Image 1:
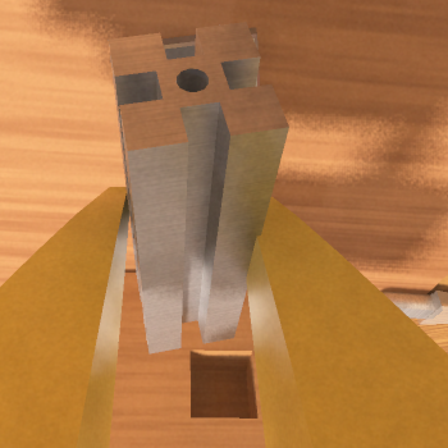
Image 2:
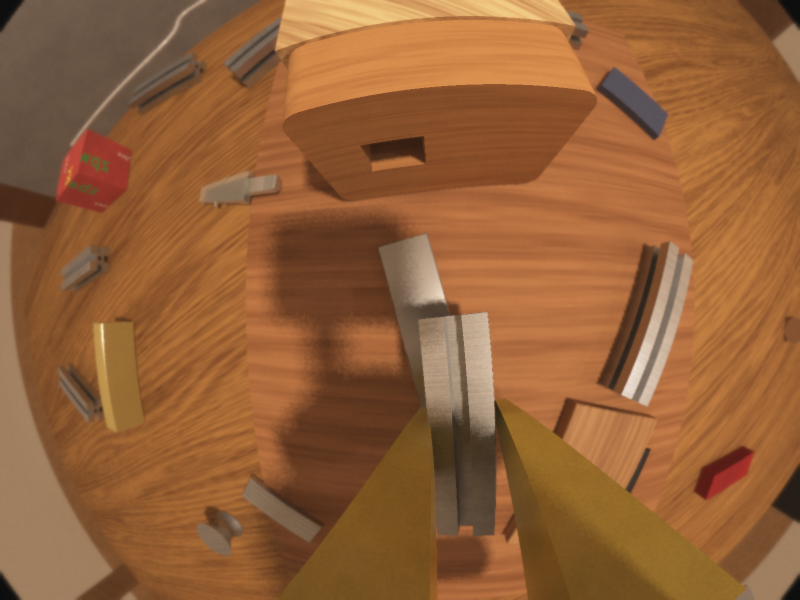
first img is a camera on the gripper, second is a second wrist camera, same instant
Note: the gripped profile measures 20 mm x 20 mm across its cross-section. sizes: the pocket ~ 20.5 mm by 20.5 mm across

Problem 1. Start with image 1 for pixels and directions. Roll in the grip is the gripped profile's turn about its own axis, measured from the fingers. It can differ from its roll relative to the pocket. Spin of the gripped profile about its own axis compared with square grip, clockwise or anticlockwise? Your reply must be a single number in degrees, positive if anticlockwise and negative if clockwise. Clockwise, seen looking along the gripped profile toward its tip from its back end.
+11

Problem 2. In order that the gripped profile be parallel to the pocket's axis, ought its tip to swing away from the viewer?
no

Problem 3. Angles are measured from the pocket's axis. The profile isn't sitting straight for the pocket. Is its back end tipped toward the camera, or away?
Toward

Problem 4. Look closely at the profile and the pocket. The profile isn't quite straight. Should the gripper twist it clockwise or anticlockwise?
clockwise

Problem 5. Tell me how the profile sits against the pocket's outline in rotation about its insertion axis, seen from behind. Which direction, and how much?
Counterclockwise, 11 degrees

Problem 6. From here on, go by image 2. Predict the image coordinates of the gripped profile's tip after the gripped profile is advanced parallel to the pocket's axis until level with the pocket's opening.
(434, 151)

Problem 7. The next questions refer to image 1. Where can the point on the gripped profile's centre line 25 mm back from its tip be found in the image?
(185, 258)

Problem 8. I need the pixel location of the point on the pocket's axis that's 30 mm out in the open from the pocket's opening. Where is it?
(230, 349)

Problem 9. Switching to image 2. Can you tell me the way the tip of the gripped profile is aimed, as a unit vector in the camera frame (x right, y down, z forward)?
[-0.10, -0.99, 0.06]

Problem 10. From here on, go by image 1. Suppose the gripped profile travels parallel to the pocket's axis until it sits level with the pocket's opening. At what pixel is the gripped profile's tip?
(180, 379)

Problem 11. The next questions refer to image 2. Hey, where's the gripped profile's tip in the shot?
(456, 315)

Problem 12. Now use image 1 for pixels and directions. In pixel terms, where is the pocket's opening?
(222, 383)

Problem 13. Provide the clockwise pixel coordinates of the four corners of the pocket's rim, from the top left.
(190, 350), (252, 350), (258, 418), (191, 417)

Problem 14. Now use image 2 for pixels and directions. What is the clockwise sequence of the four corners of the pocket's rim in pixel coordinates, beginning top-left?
(360, 145), (424, 136), (425, 164), (372, 171)

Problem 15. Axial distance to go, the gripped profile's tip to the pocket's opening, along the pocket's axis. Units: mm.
56.6 mm

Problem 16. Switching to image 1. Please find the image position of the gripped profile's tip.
(183, 304)

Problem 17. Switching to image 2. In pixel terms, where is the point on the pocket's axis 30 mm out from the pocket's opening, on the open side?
(405, 236)

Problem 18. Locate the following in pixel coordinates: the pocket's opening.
(395, 154)

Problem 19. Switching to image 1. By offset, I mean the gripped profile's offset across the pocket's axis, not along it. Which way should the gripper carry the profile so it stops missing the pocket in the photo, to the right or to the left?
It should carry it to the right.

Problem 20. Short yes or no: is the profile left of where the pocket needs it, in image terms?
Yes

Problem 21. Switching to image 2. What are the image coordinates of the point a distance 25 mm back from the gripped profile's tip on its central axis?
(462, 392)
